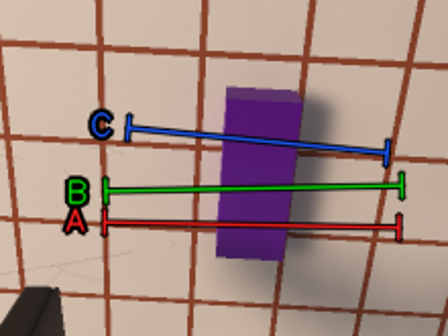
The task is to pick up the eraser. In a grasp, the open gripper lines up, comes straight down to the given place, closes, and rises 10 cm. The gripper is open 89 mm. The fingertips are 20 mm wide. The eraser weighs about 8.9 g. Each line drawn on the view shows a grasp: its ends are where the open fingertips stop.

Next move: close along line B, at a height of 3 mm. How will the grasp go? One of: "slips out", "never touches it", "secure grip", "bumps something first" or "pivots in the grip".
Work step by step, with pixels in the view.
Open fingertips: (105, 191) and (401, 185)
Way in: clear.
The fingers overlap it by 8 mm from their tips.
Width at the pads: 21 mm
Once gripped, the pads press on it head-on.
Weight: about 8.9 g
Center of mass: (255, 176), 5 mm horizontally from the middle of where it's gripped
The pads can hold that.
Answer: secure grip
